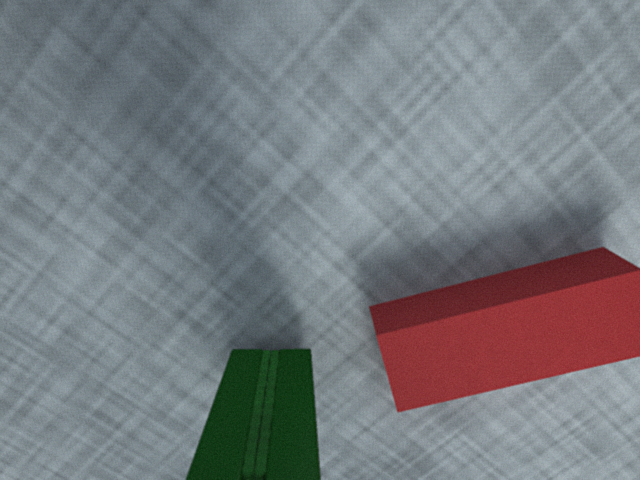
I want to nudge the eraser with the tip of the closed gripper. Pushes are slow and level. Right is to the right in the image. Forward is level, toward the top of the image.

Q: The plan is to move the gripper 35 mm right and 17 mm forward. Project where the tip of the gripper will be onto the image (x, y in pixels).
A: (412, 323)

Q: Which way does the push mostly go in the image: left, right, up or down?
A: right

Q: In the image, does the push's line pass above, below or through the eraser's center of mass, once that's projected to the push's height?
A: Above it

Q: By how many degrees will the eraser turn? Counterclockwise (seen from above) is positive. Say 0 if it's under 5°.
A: -17
